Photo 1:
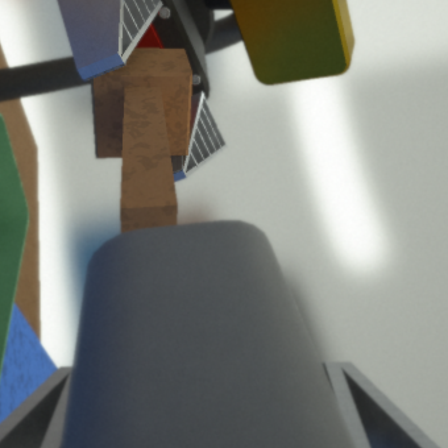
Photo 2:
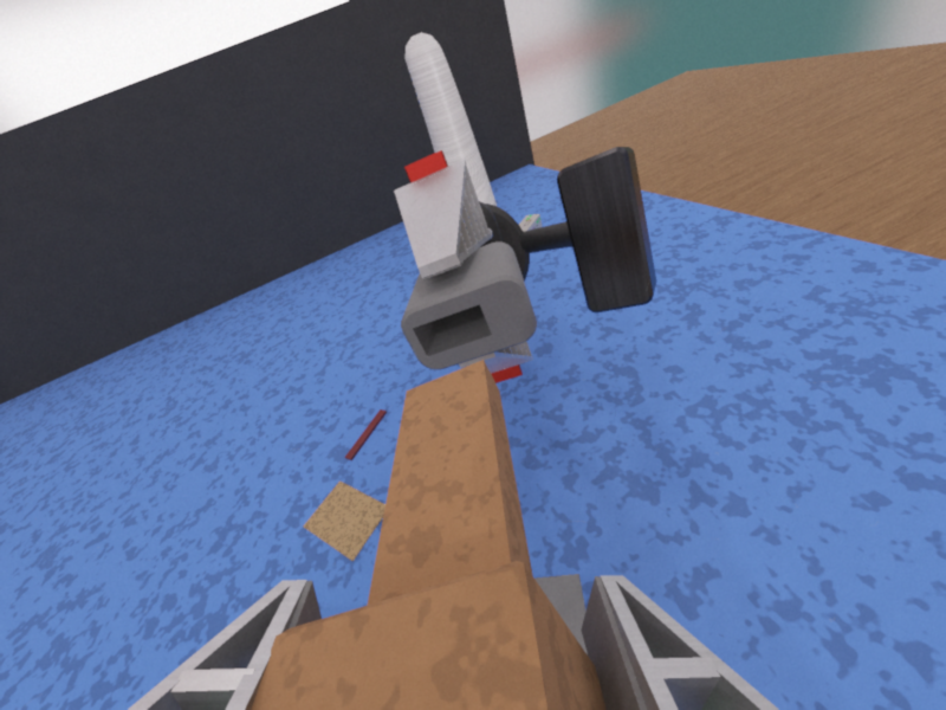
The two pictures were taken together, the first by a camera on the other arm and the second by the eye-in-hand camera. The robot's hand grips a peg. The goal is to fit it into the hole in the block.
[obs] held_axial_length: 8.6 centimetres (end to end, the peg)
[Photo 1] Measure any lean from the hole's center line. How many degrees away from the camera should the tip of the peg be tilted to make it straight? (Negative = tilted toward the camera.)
-2.7°
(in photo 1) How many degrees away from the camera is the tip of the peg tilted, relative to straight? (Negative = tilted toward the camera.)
2.7°
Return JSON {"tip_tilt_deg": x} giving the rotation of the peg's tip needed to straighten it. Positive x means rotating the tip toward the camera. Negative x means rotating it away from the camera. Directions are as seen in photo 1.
{"tip_tilt_deg": 2.7}
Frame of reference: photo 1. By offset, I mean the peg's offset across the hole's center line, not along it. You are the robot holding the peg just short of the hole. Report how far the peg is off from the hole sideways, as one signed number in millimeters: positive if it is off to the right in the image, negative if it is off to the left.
-5.5 mm
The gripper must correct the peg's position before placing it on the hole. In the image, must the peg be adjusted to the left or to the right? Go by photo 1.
To the right
